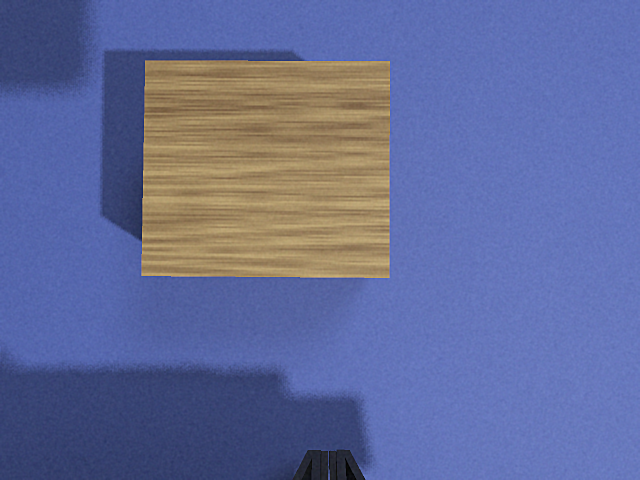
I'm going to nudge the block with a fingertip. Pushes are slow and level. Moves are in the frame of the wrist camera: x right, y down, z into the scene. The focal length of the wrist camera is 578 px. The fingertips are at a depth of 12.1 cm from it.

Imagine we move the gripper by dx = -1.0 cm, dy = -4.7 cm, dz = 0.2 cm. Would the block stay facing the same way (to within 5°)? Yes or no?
Yes

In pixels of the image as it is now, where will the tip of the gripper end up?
(283, 235)

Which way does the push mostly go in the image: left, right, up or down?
up
